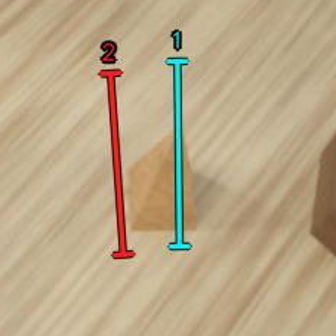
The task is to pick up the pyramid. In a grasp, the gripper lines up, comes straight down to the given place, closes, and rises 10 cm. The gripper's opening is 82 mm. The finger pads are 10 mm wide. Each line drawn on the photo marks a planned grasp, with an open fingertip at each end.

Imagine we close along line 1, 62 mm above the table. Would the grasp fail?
No.
